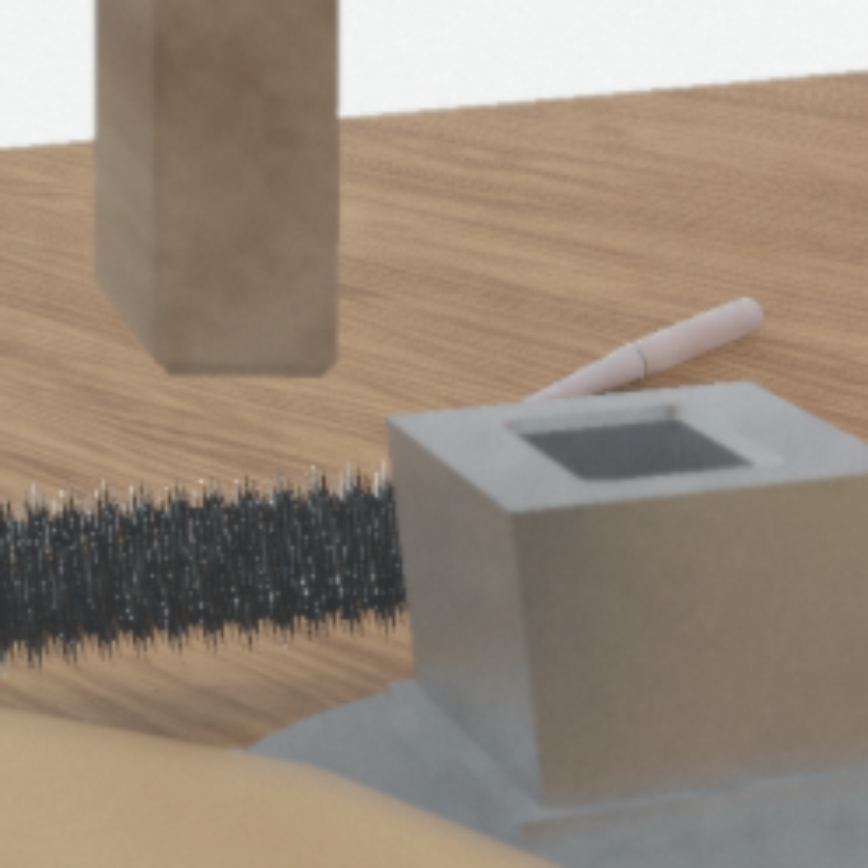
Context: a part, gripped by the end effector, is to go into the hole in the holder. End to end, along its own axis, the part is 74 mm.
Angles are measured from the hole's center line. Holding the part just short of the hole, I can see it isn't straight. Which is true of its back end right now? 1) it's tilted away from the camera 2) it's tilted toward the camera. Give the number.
2

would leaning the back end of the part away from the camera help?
yes

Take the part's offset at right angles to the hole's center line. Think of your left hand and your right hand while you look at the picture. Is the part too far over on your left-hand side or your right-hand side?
It's too far over on the left-hand side.

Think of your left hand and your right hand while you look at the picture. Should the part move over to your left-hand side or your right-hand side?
It should move over to the right-hand side.

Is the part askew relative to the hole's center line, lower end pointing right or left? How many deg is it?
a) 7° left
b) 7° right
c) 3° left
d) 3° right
a

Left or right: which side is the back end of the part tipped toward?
Right

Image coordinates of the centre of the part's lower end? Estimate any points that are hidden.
[213, 337]

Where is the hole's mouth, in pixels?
[638, 441]

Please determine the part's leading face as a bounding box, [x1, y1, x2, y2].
[109, 297, 321, 378]

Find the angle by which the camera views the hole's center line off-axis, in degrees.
80

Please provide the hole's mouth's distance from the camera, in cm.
30.9 cm

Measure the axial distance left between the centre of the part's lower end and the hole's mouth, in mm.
8.5

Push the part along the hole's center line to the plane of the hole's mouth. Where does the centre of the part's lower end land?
[228, 453]
